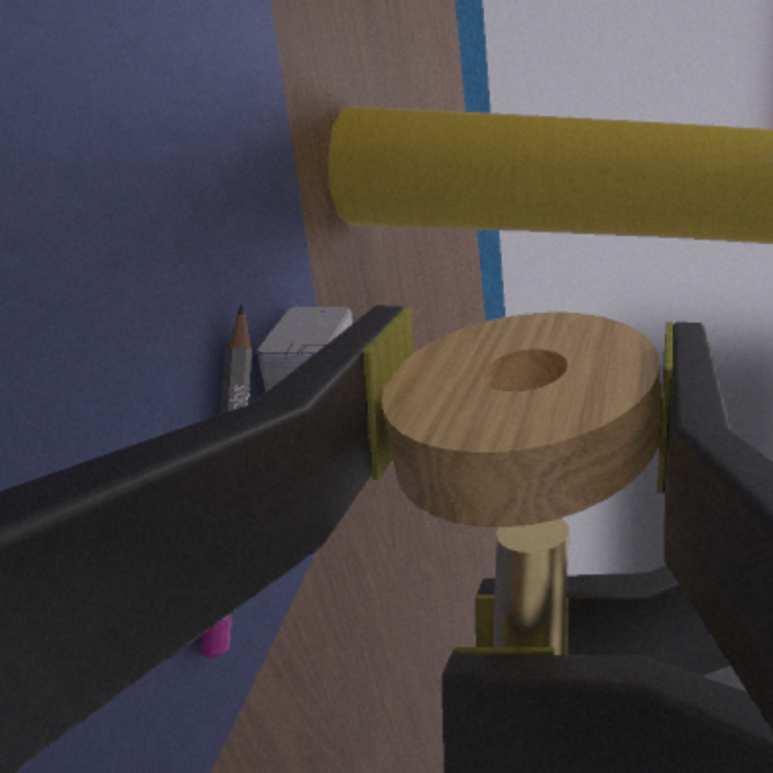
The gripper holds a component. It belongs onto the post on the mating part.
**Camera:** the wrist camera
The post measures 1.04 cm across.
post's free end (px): [533, 531]
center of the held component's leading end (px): [533, 435]
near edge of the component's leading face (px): [533, 526]
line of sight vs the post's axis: 59 deg
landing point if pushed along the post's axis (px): [529, 538]
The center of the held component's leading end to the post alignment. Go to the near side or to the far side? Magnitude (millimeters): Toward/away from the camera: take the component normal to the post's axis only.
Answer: 2 mm to the far side
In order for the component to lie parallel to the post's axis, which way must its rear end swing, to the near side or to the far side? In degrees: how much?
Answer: 10 deg to the far side
